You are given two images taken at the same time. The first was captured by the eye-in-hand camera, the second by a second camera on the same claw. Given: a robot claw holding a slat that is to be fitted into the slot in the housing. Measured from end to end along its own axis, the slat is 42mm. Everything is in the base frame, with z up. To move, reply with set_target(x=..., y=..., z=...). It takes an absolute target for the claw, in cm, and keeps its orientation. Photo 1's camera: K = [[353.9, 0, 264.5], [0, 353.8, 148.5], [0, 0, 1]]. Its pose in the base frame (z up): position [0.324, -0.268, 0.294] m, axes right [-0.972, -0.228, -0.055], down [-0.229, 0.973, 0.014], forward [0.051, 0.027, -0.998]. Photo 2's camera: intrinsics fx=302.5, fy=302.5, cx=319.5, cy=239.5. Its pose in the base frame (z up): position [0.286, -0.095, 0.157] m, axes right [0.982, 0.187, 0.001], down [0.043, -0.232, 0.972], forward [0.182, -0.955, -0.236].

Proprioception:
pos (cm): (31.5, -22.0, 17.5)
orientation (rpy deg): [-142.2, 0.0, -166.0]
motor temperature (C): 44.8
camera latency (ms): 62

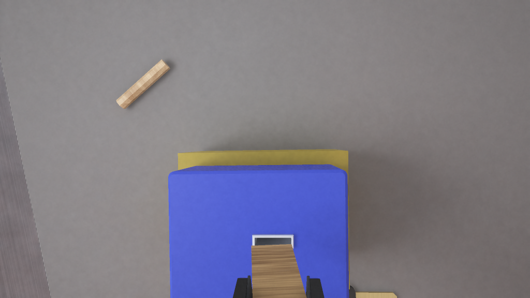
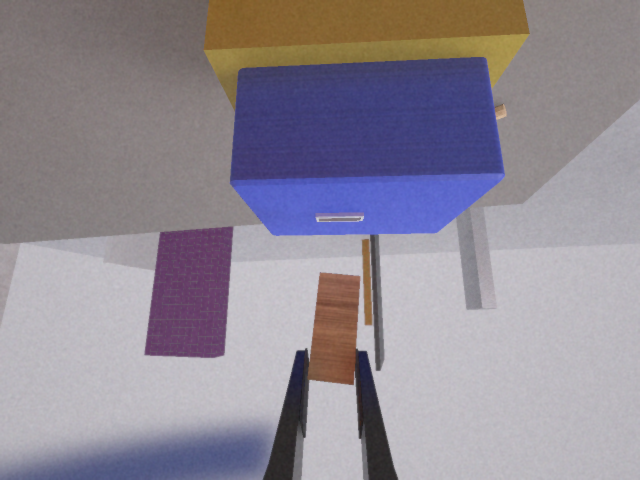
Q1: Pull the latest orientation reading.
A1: [-142.2, 0.0, -166.0]
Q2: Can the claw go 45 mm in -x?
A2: set_target(x=27.0, y=-22.0, z=17.5)
